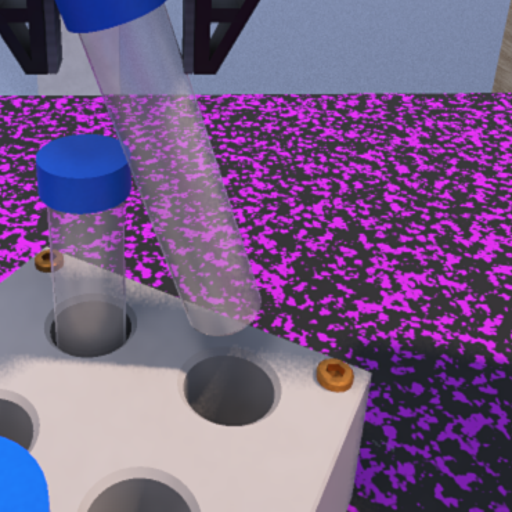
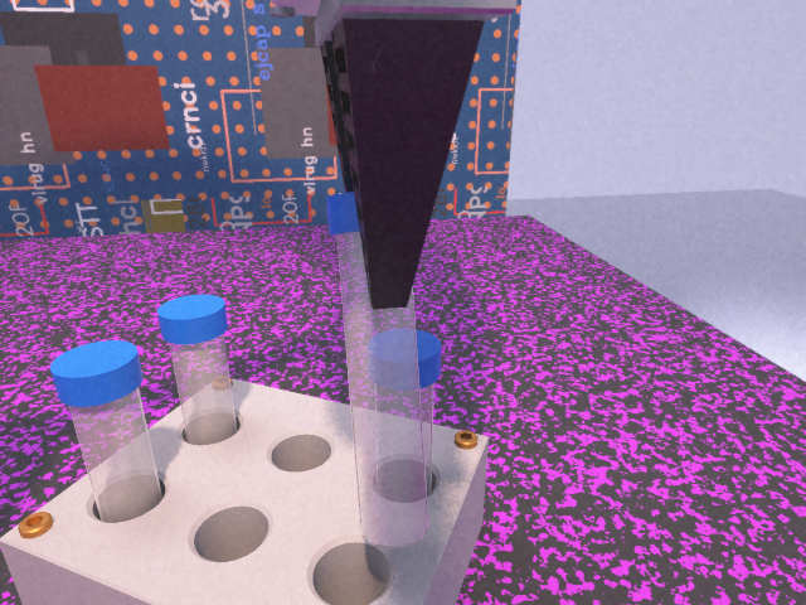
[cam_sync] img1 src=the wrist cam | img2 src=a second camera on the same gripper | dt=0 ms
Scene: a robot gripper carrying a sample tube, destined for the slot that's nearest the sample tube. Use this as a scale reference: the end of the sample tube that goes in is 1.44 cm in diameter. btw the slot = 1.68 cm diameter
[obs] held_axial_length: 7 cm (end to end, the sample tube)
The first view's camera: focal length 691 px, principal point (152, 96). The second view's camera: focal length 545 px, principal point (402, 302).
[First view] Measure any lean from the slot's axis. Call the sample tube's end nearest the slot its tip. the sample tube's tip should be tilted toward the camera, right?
yes

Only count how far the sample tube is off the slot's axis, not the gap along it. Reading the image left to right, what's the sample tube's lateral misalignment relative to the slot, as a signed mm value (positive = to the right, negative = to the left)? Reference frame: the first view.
-1.4 mm

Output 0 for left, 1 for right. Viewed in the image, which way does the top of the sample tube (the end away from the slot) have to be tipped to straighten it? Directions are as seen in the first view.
1

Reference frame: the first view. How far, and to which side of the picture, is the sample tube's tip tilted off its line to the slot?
18° to the right

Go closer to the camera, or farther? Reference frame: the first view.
Closer.

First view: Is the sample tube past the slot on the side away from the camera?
Yes
